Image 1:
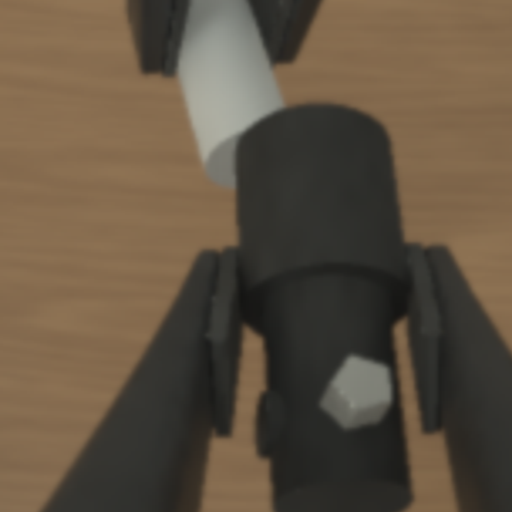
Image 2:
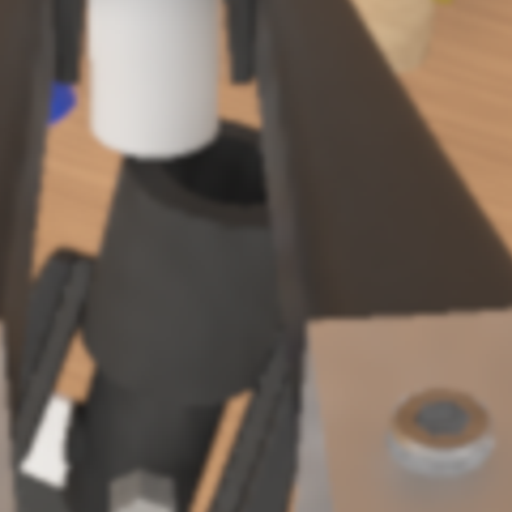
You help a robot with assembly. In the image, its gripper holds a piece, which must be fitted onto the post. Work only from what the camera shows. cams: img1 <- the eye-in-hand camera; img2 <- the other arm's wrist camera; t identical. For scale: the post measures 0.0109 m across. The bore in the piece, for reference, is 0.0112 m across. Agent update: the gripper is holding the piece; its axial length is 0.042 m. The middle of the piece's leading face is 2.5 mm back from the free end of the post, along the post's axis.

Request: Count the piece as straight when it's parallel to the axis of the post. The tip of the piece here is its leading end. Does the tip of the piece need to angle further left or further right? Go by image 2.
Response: Further left

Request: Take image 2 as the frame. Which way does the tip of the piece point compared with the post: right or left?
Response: Right

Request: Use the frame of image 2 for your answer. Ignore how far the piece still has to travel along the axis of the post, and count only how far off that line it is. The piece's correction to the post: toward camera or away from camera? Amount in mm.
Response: Away from camera, 3.4 mm.

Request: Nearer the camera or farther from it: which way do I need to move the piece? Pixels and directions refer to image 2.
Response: Farther from it.

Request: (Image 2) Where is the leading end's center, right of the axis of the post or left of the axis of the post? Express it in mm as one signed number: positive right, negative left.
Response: 6.0

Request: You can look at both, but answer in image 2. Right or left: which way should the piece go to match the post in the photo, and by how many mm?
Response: Left, 6.0 mm
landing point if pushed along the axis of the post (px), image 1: [307, 134]
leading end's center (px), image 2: [224, 168]
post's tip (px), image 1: [251, 158]
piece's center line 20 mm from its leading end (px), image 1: [326, 305]
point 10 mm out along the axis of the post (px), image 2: [154, 218]
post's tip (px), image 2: [154, 124]
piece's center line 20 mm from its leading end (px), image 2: [174, 340]
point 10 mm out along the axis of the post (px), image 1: [274, 229]

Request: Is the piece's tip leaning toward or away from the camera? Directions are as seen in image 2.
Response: It's leaning toward the camera.
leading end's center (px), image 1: [313, 150]
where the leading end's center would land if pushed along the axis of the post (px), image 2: [225, 144]

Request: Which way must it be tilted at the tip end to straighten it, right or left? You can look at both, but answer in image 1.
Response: left

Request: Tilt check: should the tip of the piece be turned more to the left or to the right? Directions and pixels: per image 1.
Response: left
